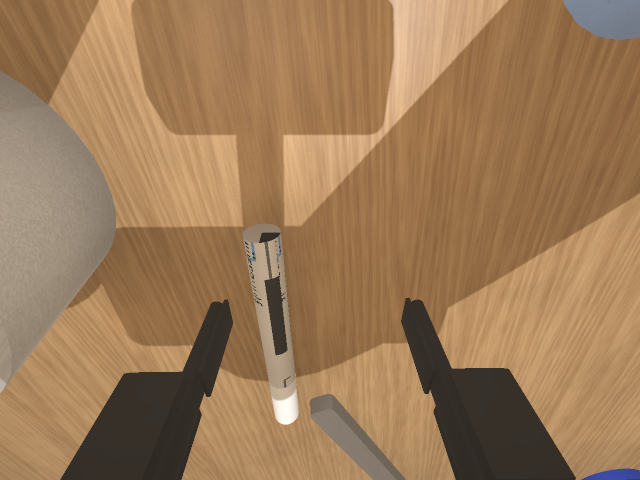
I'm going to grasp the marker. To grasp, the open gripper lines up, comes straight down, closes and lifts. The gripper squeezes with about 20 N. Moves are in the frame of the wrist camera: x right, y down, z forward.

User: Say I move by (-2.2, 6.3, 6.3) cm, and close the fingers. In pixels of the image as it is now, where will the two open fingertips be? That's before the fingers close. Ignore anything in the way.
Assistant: (225, 397) and (331, 395)

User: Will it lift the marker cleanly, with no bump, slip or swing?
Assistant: No.
